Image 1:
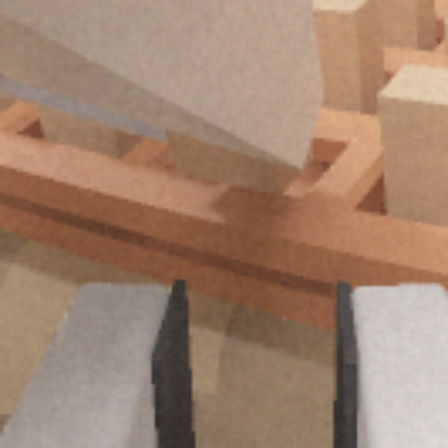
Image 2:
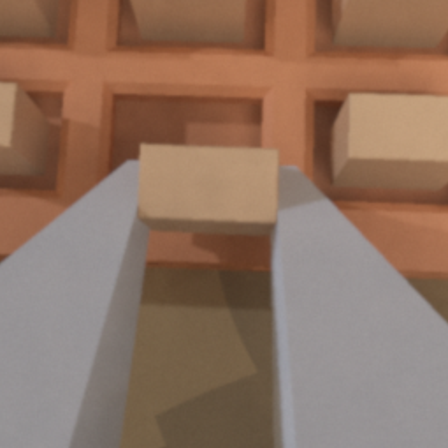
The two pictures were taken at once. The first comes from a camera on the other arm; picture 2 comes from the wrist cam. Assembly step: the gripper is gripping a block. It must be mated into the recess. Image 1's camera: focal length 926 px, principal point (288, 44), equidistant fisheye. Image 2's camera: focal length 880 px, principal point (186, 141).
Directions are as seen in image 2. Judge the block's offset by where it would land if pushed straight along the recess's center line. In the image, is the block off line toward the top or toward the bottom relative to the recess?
Toward the bottom
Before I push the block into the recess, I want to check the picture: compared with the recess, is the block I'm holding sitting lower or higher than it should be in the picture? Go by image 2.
lower
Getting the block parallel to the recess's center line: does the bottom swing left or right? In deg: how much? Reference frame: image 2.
0°
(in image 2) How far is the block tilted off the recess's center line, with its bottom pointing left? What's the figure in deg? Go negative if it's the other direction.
0
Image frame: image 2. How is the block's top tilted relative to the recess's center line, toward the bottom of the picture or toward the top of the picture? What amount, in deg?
Down, 3°
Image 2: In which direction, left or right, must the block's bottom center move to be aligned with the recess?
Left
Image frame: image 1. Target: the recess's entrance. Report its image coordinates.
(254, 148)
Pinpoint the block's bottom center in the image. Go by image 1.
(243, 166)
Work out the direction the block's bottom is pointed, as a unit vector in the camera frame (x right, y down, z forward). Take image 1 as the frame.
[0.14, 0.89, 0.44]
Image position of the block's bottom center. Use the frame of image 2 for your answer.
(212, 202)
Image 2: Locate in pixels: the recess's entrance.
(185, 142)
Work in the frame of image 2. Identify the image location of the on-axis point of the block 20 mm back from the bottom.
(208, 186)
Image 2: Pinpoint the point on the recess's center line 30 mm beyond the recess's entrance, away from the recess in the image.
(173, 90)
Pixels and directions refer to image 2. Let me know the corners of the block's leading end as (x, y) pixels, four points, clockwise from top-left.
(156, 170), (270, 174), (269, 235), (153, 231)
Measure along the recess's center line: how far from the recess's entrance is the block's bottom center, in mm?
3.6 mm
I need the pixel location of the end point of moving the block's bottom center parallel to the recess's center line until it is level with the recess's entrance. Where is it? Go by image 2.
(212, 206)
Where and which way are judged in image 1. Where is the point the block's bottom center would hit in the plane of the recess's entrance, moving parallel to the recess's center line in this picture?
(247, 188)
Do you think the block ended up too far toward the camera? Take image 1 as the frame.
Yes
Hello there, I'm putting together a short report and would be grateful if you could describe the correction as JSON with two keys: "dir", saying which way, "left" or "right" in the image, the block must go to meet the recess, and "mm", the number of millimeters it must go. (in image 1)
{"dir": "right", "mm": 2.0}
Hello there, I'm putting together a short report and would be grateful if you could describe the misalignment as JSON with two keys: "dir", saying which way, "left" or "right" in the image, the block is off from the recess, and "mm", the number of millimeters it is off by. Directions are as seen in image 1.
{"dir": "left", "mm": 2.0}
